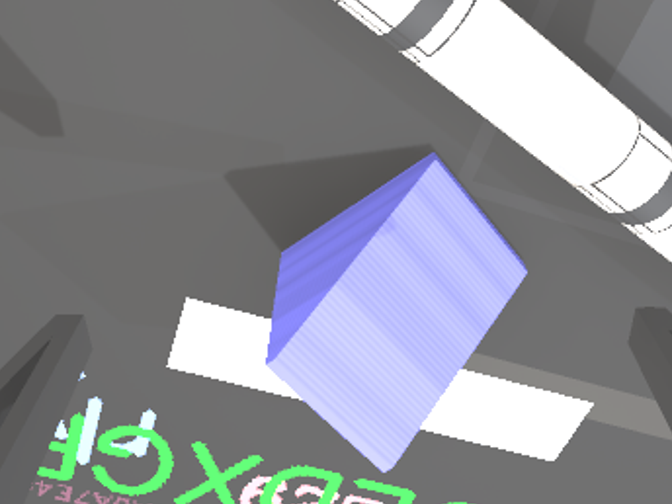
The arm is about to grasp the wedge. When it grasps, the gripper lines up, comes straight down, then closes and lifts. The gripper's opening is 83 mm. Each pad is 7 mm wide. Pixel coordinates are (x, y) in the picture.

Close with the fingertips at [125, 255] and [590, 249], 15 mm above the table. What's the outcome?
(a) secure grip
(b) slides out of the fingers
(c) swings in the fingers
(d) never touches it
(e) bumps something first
b
